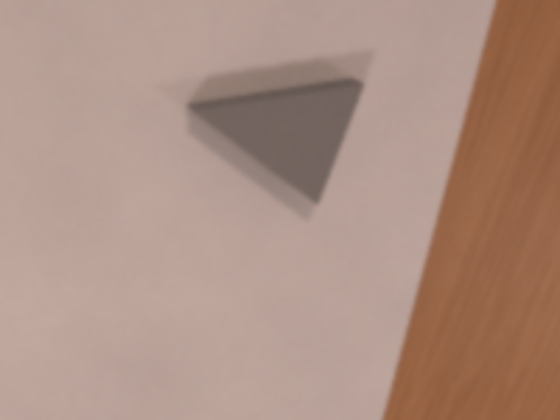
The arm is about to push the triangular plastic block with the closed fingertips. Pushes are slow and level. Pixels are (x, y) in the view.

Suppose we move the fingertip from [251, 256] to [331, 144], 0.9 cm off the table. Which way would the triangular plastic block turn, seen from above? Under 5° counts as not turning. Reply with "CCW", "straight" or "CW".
CCW
